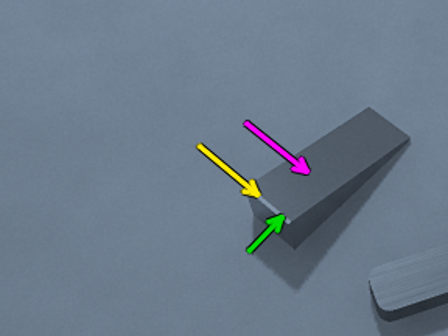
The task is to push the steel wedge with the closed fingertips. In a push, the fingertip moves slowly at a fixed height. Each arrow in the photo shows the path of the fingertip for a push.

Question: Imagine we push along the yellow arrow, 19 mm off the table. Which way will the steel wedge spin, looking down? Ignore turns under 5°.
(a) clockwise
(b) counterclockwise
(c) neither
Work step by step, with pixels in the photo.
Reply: The push goes from (199, 146) to (257, 194).
In the photo, it goes mostly right.
The center of mass is at (316, 181). Projected to the push's height, it's at (314, 171).
The push's line passes below the center of mass.
Pushing right, below the center of mass, turns it counterclockwise.
Answer: b
